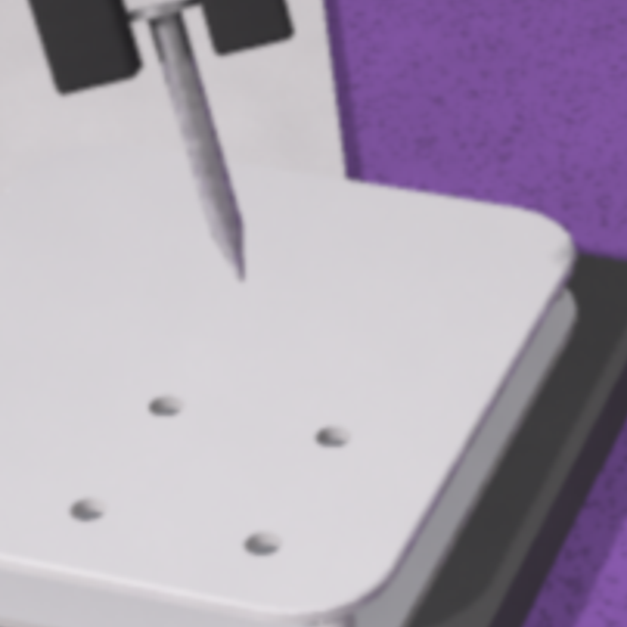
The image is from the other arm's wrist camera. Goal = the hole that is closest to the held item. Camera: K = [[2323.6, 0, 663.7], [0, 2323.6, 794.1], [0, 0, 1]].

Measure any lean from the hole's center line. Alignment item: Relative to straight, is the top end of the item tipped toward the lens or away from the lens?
The top end is tipped 24° away from the lens.
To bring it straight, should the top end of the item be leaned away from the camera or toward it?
Lean it 24 degrees toward the camera.
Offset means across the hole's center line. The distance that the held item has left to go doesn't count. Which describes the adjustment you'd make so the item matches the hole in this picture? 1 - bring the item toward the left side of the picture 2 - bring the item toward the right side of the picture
1
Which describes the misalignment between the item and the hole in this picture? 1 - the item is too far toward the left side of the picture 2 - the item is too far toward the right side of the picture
2
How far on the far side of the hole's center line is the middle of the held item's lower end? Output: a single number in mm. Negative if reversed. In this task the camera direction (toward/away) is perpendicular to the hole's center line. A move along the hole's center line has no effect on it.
-3.1
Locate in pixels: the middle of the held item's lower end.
x=242, y=281
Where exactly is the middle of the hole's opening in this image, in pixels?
x=263, y=543
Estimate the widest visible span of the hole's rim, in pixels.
39 px
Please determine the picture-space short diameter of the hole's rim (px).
23 px
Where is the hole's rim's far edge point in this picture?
x=261, y=532
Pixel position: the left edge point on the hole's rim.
x=243, y=545
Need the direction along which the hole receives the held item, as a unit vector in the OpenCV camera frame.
[-0.02, 0.72, 0.70]
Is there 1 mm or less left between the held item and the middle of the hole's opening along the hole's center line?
no
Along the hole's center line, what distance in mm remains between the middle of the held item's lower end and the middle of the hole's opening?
37.0 mm
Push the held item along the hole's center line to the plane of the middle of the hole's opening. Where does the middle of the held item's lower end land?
x=276, y=558
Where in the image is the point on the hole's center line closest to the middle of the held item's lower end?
x=228, y=267
